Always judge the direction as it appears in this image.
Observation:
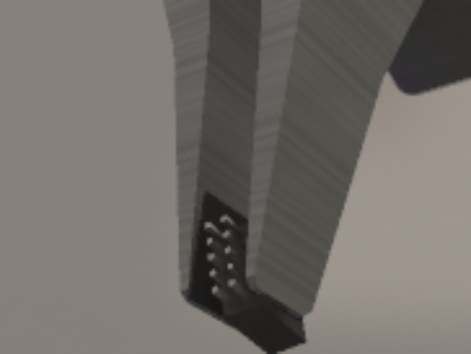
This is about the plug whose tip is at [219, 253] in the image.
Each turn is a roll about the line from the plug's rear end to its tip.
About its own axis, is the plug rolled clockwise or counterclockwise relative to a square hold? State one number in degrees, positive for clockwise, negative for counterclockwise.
-16
